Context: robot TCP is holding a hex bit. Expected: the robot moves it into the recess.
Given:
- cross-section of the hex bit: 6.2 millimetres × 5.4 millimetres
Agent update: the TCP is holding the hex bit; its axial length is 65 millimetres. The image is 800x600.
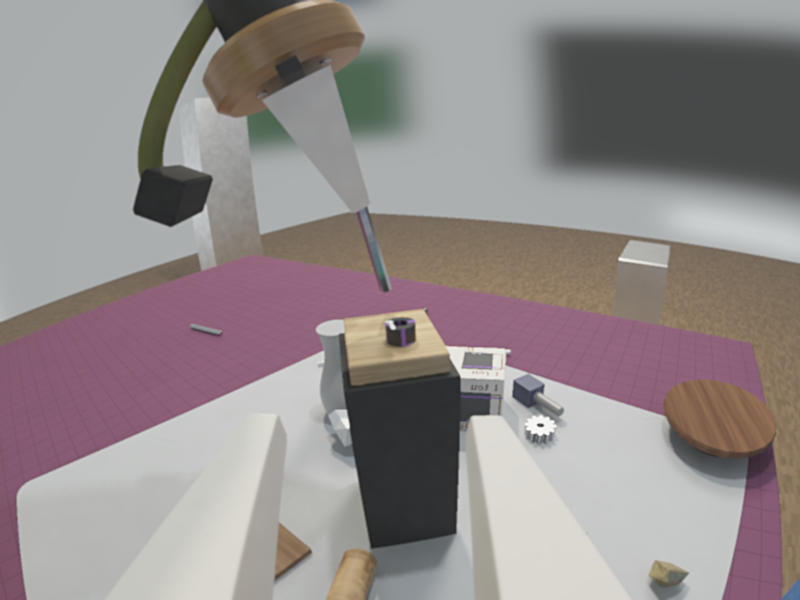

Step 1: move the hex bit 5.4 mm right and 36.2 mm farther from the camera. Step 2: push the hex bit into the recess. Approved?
No. That move goes the wrong way. Swing the hex bit's rear end 12° right, pivoting on its tip. Shift the hex bit 5.4 mm right and 36.2 mm closer to the camera. Then slide it straight in.
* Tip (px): (386, 291)
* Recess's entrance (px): (400, 322)
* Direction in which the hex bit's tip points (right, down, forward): [0.27, 0.90, 0.34]
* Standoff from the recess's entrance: 2.7 mm
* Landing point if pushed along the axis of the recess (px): (386, 295)
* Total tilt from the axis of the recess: 12°
